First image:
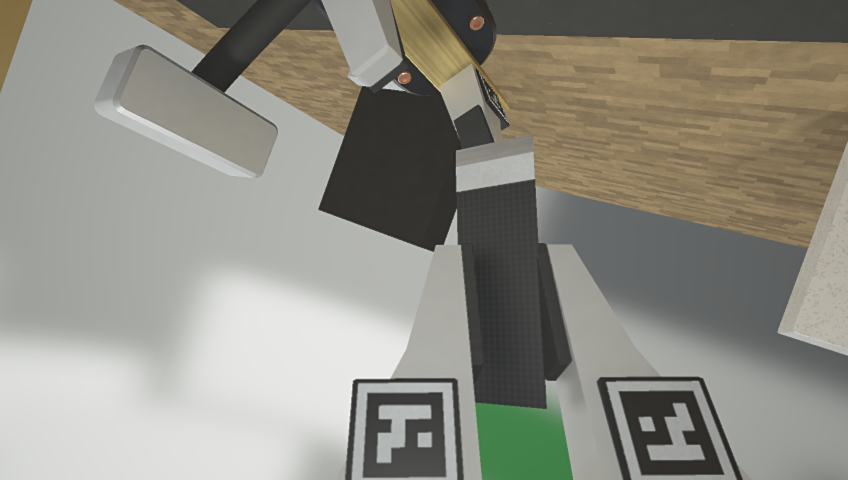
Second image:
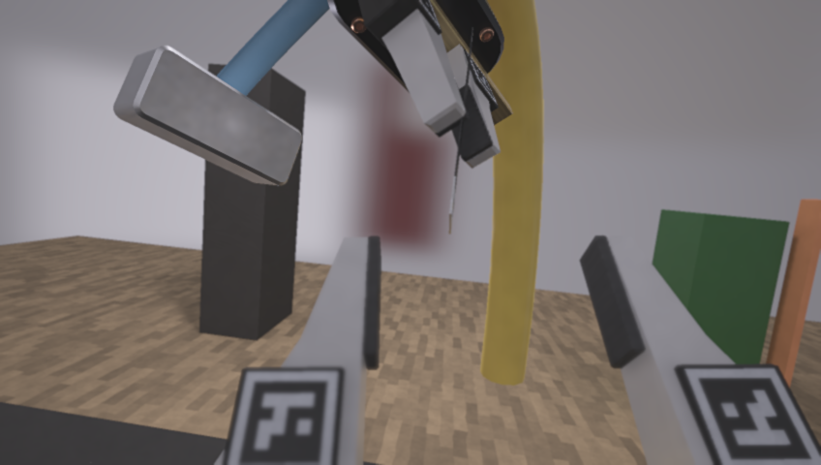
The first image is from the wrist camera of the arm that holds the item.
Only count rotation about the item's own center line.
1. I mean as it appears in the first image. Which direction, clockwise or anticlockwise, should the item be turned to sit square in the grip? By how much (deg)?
clockwise, 30°
